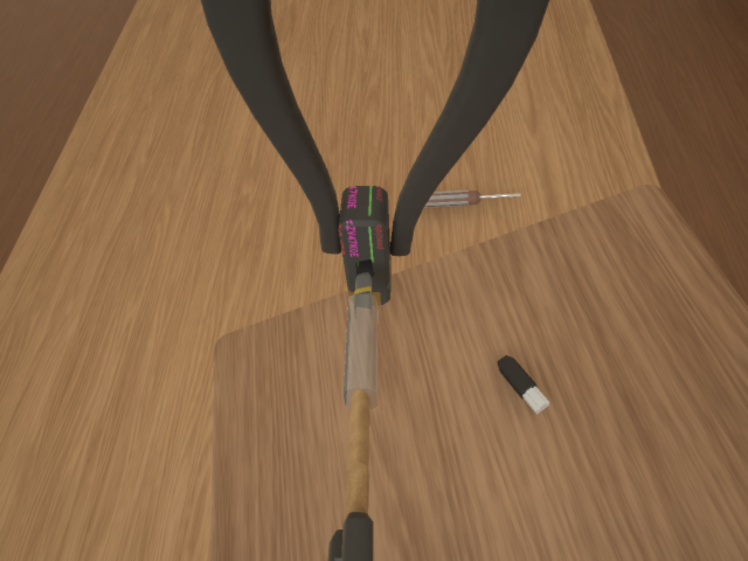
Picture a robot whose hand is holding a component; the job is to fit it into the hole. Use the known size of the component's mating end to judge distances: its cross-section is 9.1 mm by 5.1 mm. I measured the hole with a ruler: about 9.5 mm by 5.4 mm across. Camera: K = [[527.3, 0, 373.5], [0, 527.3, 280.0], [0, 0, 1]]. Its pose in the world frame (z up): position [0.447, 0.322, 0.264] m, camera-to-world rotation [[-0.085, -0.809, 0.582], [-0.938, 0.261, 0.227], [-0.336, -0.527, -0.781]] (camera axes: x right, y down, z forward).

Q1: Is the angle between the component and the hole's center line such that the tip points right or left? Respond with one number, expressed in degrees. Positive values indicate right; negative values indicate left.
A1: -1
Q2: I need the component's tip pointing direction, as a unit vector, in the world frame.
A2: [0.99, -0.06, -0.11]
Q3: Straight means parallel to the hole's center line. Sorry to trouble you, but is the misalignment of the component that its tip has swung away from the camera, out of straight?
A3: Yes
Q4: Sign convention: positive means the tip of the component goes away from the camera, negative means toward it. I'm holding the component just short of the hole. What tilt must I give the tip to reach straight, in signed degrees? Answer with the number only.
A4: -4
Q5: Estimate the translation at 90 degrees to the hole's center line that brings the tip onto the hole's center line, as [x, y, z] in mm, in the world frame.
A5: [0.0, 0.0, 0.1]
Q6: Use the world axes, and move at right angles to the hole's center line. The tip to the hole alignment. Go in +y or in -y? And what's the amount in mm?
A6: 0 mm
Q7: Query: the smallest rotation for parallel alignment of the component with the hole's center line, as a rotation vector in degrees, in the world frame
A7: [-1, -4, -3]
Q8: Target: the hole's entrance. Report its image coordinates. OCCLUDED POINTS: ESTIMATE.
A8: (364, 268)
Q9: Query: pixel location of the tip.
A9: (364, 277)
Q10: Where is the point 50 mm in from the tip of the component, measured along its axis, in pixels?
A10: (359, 420)
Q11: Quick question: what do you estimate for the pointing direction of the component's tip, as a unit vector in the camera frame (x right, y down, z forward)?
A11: [0.01, -0.76, 0.65]
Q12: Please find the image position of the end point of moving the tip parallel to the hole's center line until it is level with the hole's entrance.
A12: (364, 269)
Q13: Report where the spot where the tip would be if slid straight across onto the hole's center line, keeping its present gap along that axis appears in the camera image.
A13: (364, 277)
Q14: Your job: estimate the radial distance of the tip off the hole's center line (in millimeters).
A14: 0 mm
